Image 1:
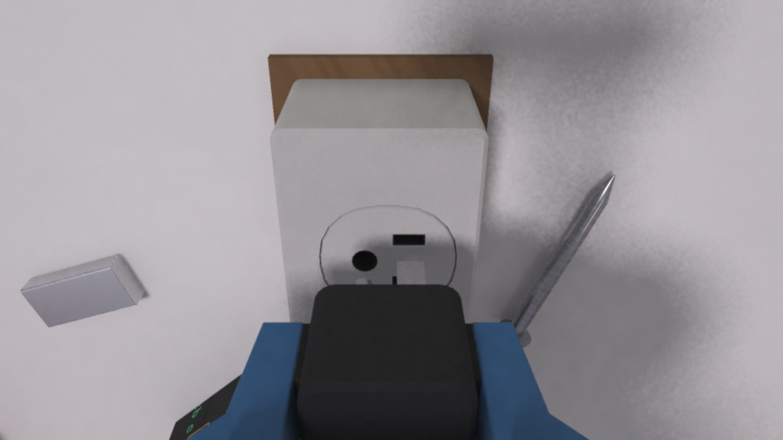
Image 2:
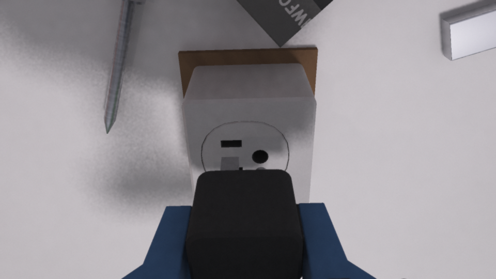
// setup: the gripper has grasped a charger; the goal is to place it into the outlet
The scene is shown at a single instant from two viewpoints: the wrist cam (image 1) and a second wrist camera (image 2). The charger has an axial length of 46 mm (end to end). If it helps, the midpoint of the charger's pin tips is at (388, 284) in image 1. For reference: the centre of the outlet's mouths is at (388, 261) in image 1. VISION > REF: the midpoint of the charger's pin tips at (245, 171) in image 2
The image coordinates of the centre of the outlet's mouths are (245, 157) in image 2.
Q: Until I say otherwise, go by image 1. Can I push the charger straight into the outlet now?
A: Yes. It's lined up and straight, so guide it straight in.
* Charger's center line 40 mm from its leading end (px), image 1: (387, 421)
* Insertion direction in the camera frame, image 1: [0.00, -0.51, 0.86]
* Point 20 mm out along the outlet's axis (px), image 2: (245, 189)
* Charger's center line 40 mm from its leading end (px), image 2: (245, 257)
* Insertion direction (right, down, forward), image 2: [0.00, -0.51, 0.86]
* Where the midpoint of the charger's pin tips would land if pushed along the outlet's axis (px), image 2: (245, 157)
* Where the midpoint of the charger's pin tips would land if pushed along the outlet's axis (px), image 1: (388, 261)
